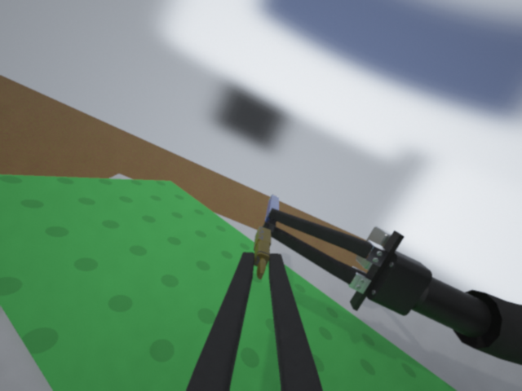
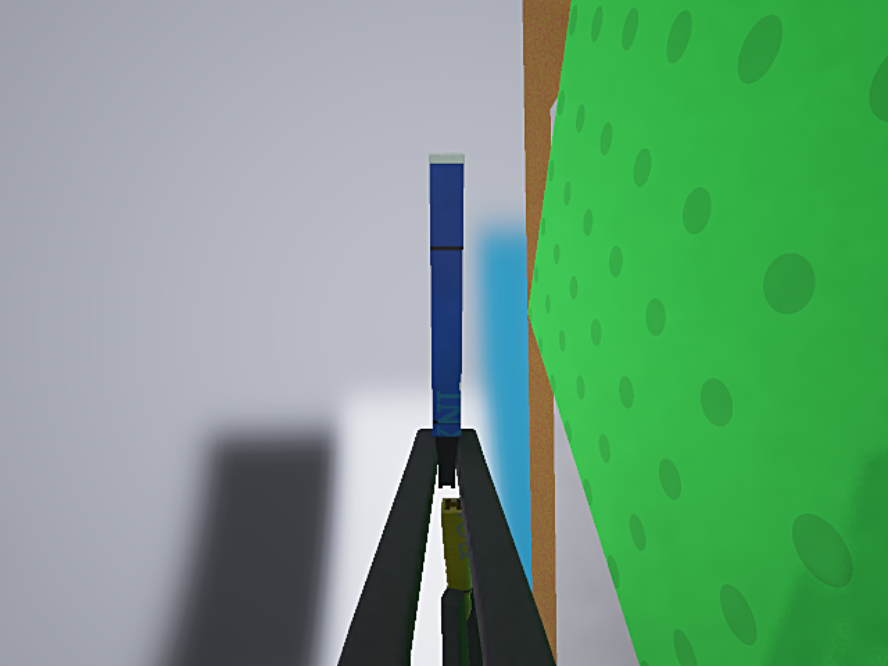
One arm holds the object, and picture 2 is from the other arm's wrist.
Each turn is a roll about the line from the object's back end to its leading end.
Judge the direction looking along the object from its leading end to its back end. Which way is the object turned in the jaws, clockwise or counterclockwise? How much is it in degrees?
counterclockwise, 19 degrees

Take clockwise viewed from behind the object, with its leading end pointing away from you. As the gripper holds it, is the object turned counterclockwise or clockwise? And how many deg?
clockwise, 19 degrees
